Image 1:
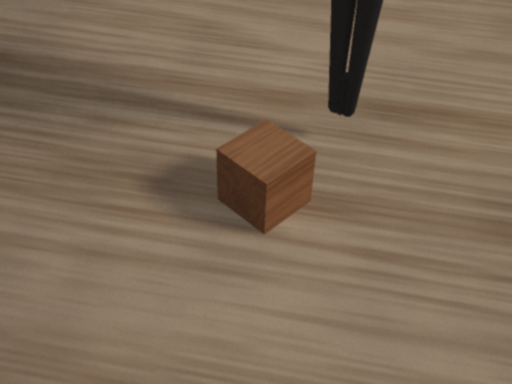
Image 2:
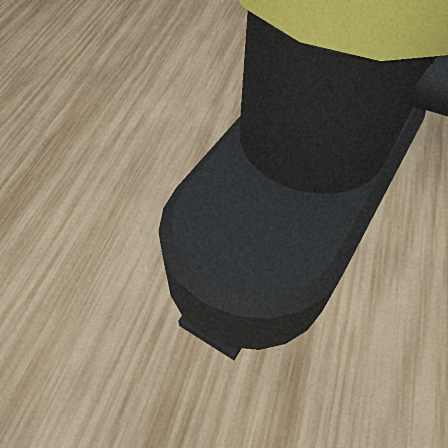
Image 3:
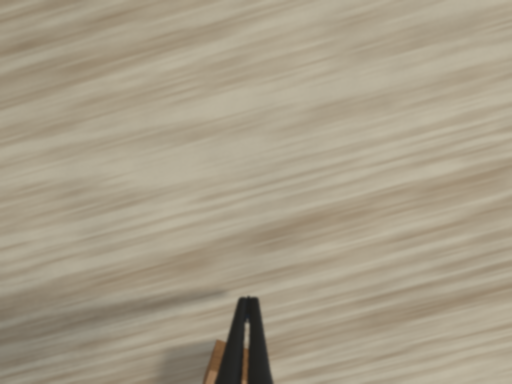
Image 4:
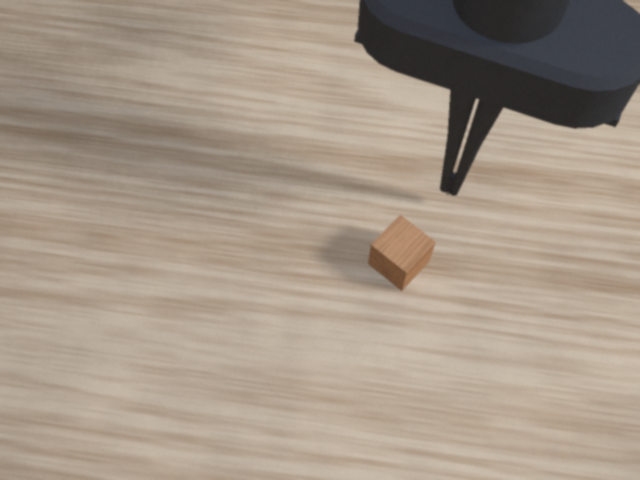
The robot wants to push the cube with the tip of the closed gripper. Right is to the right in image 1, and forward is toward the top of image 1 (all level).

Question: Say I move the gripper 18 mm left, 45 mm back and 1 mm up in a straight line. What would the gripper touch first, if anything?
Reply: The cube
